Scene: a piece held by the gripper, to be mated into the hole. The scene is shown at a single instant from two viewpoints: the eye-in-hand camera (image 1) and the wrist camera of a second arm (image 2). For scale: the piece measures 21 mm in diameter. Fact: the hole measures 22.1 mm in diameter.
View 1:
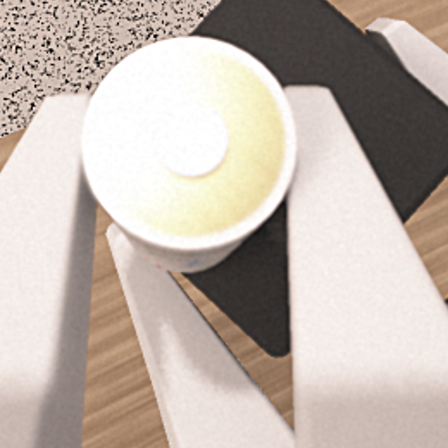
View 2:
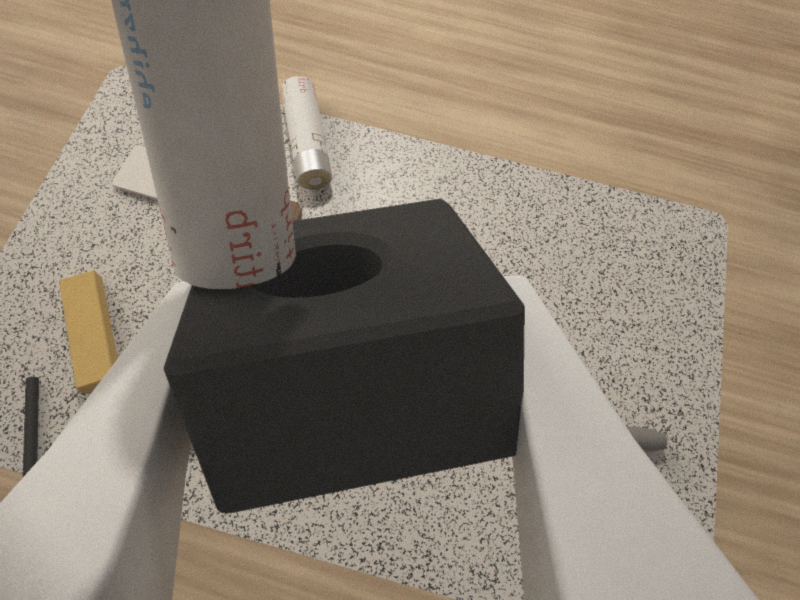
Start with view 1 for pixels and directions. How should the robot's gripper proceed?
Swing the piece's rear end 5.9° left and 2.2° toward the bottom of the picture, pivoting on its leading end. Shift the piece 12.2 mm right and 8.5 mm toward the top of the picture. Then guide it straight in.
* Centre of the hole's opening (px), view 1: (256, 159)
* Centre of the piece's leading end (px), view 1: (184, 209)
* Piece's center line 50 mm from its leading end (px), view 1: (187, 168)
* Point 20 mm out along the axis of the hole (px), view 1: (253, 145)
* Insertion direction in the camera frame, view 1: [0.04, 0.13, 0.99]
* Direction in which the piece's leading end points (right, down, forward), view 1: [-0.07, 0.17, 0.98]
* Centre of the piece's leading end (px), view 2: (236, 260)
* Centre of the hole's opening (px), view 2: (319, 261)
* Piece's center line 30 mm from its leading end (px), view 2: (206, 83)
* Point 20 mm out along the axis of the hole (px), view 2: (297, 148)
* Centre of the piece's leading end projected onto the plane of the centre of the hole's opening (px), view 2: (237, 266)
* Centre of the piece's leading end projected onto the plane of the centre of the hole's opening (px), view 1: (184, 210)
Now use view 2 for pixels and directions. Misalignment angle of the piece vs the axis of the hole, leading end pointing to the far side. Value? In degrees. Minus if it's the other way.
3.5
